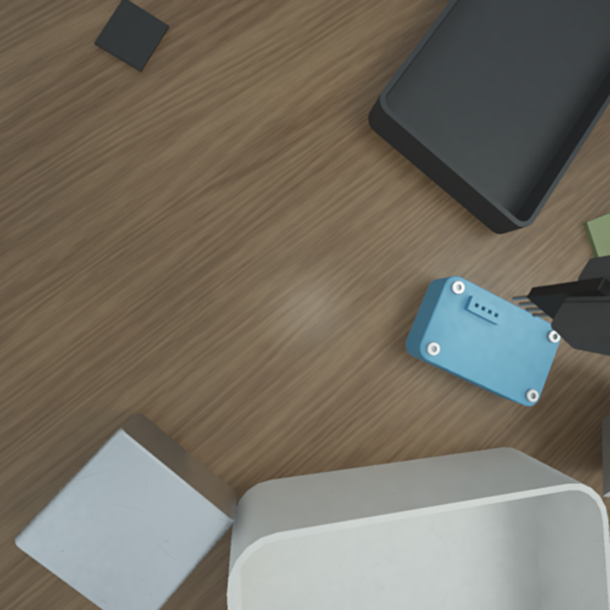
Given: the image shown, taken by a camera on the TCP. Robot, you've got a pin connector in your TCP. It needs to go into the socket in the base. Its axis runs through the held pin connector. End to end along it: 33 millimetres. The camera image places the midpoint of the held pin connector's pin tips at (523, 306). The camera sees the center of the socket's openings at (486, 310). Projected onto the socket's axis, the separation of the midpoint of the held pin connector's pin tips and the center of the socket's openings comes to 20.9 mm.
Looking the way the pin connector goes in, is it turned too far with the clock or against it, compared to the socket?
With it
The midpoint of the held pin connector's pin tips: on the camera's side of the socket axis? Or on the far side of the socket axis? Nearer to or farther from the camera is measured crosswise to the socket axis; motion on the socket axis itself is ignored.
camera's side
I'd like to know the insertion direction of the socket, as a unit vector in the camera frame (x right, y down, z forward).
[-0.17, 0.03, 0.99]
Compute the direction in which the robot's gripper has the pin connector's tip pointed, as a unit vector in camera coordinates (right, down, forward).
[-0.19, 0.08, 0.98]
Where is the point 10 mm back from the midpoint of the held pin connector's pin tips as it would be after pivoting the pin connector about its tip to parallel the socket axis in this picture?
(546, 306)
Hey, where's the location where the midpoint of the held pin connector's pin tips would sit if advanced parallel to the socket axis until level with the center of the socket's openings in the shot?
(484, 307)
